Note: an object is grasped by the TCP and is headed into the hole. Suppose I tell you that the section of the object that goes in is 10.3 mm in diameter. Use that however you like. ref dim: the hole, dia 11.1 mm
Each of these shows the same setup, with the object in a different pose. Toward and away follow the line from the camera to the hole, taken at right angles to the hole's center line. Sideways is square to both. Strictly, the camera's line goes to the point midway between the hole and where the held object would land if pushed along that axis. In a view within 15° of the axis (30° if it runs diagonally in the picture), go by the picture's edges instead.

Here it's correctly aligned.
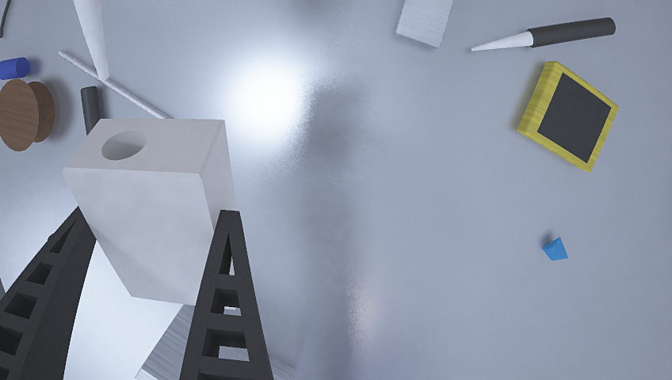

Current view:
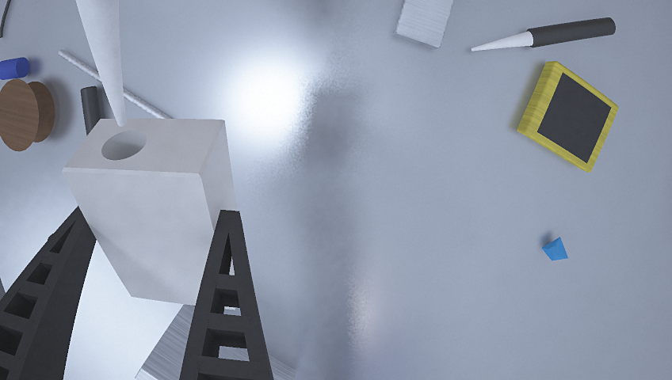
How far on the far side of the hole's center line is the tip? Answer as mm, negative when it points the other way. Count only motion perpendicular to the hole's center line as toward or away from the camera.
2.4

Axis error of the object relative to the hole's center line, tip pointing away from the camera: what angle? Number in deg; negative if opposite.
14
